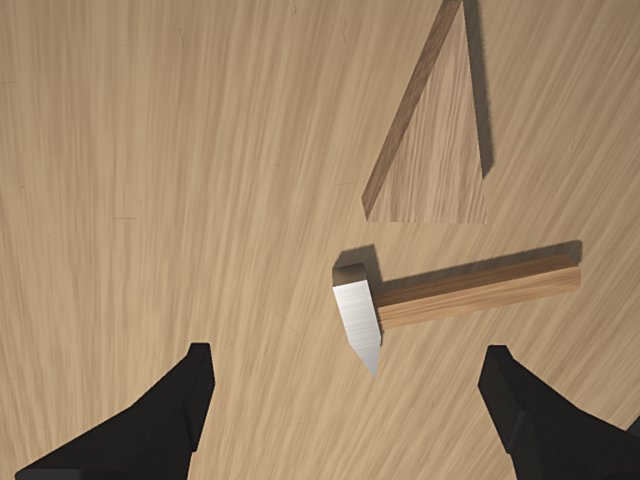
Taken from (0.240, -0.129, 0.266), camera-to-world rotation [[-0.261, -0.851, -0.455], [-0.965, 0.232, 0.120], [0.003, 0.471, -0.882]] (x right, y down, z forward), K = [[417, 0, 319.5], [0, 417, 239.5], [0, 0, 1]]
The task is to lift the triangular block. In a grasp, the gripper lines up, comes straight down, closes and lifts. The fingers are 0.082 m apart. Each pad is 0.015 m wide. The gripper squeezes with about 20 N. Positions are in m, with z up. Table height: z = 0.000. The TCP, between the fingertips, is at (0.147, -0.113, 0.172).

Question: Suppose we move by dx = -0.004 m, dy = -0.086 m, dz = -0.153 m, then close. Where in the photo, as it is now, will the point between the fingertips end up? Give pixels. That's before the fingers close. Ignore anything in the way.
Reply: (471, 157)

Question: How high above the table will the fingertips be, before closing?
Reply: 0.019 m

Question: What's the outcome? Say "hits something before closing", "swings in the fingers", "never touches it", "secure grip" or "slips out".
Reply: hits something before closing

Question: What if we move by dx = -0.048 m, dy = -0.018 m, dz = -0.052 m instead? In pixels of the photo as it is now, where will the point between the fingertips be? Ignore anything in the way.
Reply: (402, 348)

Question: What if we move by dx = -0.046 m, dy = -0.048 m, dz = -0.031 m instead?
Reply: (483, 366)

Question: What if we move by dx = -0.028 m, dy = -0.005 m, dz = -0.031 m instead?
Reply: (371, 355)

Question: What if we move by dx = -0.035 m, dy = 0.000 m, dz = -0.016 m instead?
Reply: (366, 399)

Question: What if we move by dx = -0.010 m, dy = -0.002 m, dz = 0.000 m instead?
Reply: (362, 386)

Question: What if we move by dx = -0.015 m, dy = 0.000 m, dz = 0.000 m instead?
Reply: (358, 398)
